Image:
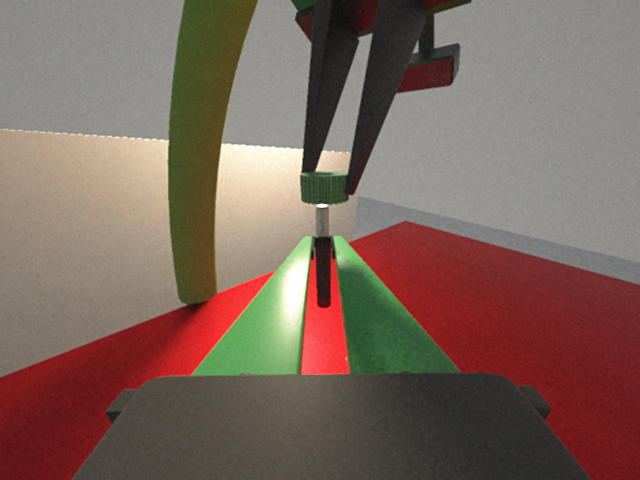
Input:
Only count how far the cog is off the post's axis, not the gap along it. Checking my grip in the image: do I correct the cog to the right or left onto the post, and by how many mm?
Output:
Left, 1.9 mm
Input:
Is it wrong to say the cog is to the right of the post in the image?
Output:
No
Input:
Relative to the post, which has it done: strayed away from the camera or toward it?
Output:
toward
